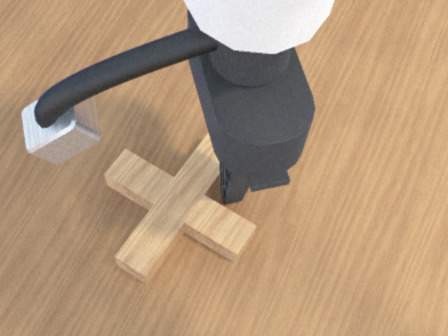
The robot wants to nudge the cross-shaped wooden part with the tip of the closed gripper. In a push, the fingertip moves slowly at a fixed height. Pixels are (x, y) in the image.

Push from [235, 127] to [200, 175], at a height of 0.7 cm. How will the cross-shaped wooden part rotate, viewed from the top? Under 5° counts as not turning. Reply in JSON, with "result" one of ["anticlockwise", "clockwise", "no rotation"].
{"result": "no rotation"}
